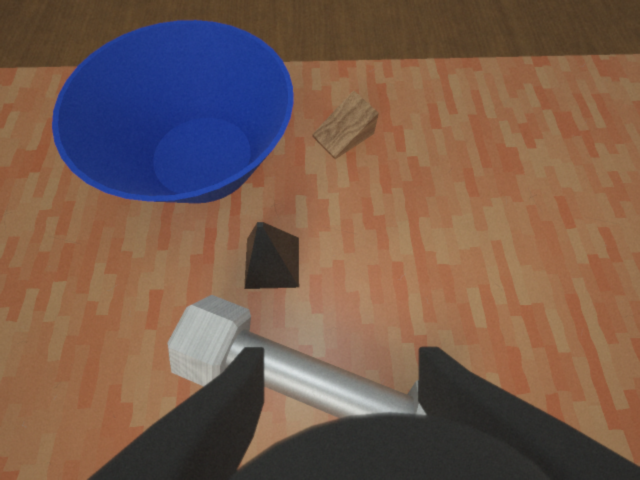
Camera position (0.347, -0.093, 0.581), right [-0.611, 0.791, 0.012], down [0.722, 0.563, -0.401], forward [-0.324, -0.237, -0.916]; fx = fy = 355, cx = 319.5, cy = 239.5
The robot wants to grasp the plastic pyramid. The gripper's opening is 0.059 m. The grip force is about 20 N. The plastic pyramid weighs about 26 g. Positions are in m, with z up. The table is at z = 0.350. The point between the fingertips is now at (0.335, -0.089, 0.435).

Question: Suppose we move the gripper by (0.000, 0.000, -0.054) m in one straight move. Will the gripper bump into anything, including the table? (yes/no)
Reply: yes

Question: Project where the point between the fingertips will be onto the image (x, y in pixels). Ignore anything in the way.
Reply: (334, 380)
